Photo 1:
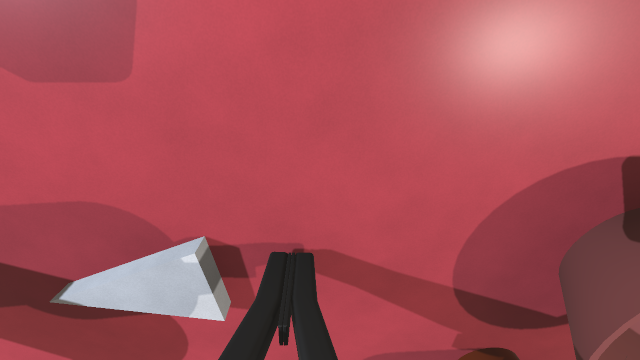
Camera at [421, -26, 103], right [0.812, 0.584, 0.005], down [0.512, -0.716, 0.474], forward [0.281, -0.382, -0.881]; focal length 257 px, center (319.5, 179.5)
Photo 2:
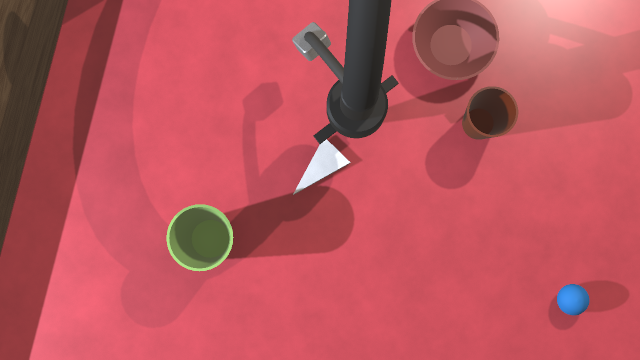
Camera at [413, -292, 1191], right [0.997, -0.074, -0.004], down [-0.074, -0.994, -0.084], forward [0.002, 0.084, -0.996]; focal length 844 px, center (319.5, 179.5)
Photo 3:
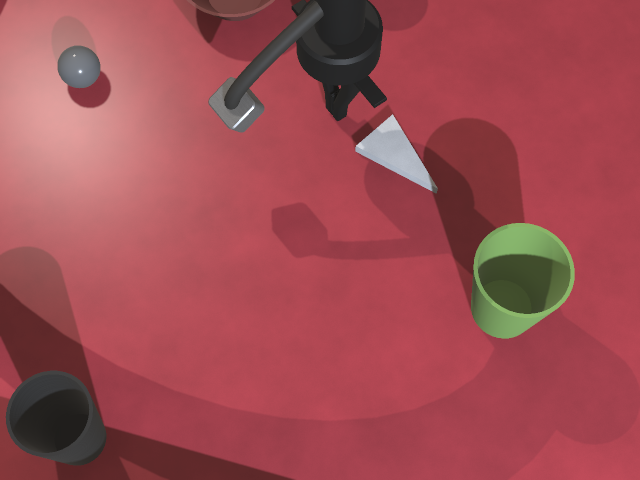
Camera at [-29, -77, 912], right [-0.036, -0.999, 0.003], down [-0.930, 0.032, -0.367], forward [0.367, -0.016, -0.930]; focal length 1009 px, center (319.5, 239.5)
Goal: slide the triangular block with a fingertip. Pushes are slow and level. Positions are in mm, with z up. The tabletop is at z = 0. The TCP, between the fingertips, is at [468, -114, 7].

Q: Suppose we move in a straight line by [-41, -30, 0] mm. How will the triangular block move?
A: It slides, and turns counterclockwise by about 15° (seen from above).

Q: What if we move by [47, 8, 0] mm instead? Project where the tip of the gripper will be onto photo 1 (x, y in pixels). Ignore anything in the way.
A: [371, 288]
